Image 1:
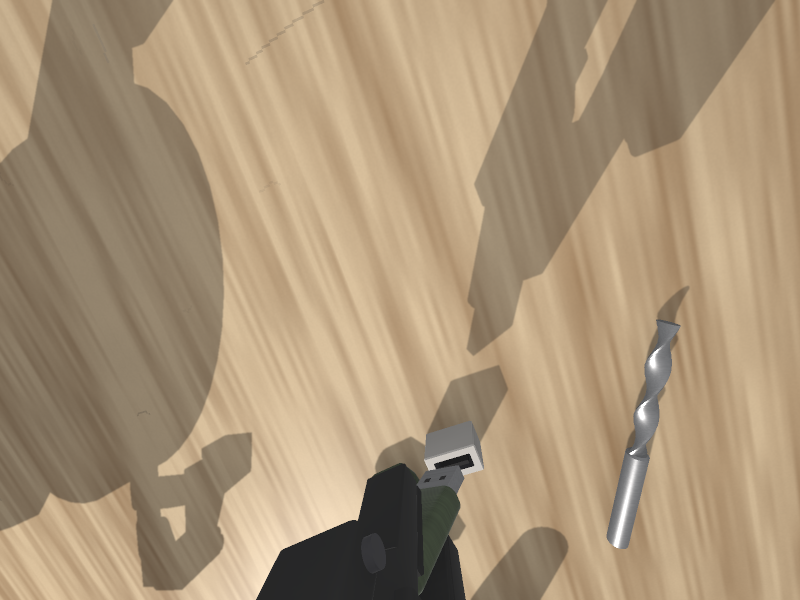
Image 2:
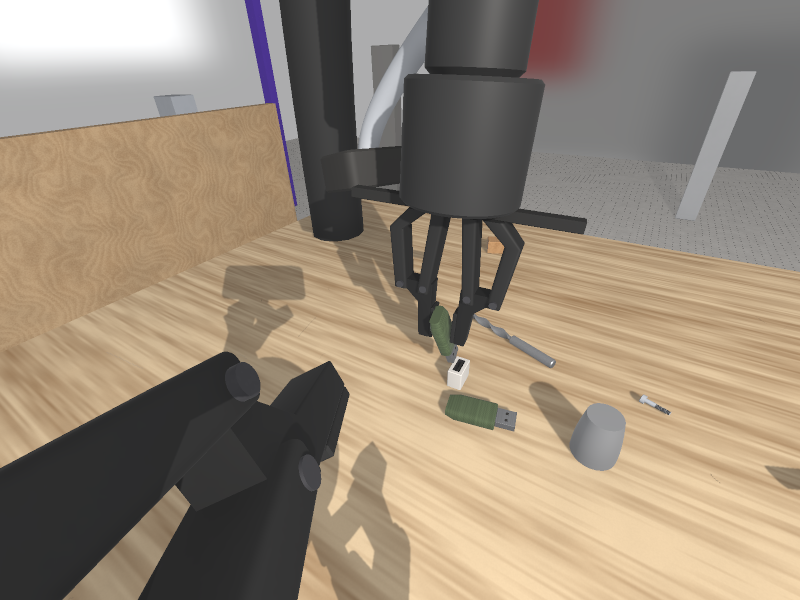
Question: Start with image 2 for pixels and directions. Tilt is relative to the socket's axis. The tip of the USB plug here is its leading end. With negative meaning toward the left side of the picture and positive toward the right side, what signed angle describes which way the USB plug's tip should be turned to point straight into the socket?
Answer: -15°

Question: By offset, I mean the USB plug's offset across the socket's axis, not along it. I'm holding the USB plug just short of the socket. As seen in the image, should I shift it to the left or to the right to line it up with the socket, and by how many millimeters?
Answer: To the right, 4.4 mm

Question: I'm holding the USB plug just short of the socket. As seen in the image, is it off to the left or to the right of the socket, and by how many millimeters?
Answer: To the left, 4.4 mm

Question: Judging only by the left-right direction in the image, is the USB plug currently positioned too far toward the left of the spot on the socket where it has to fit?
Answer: Yes

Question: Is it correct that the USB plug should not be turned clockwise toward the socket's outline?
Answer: No

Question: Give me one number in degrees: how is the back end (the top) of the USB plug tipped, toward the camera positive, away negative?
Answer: +14°

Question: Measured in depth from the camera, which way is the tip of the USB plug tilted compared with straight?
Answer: Away from the camera

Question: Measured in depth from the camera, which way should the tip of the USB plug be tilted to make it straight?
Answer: Toward the camera
